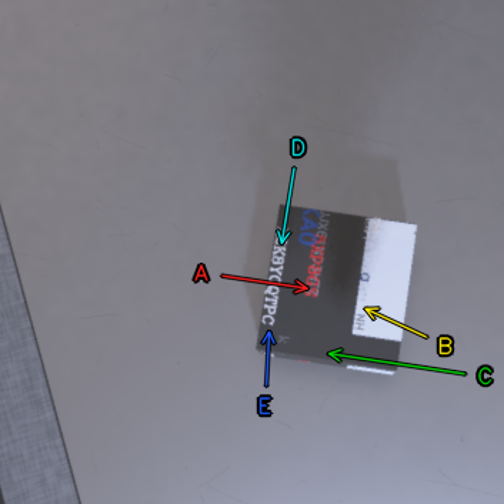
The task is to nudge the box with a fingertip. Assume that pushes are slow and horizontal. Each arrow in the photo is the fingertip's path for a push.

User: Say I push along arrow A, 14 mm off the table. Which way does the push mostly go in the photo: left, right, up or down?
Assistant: right

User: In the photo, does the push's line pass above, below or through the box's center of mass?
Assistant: Through it

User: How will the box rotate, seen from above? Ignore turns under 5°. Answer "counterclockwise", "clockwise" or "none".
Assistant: none
